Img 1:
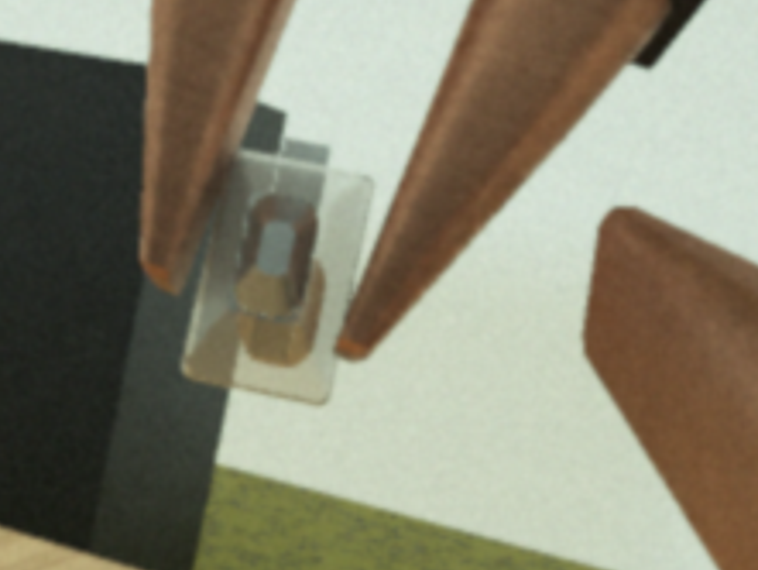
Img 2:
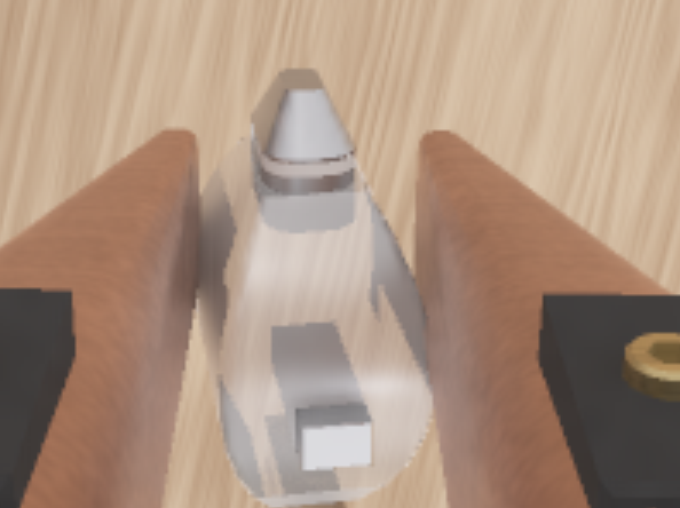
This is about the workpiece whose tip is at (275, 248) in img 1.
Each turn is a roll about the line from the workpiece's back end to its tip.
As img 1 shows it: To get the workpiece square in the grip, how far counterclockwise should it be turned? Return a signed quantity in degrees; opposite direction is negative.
-10
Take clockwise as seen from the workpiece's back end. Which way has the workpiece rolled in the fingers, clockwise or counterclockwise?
clockwise
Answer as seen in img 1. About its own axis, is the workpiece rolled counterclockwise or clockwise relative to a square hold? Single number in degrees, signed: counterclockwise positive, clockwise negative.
+10
